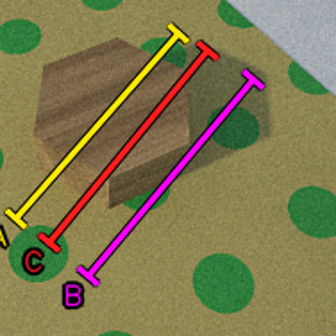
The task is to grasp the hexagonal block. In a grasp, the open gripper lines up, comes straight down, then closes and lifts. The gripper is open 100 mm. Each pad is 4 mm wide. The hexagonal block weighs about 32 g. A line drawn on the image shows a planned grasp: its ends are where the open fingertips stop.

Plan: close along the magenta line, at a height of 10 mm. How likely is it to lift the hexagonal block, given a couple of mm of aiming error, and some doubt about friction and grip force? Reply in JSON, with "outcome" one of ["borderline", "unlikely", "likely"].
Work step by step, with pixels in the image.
Open fingertips: (88, 276) and (253, 79)
Way in: clear.
The fingers overlap it by 13 mm from their tips.
They only catch its edge, so the first finger pushes it aside.
Answer: {"outcome": "unlikely"}
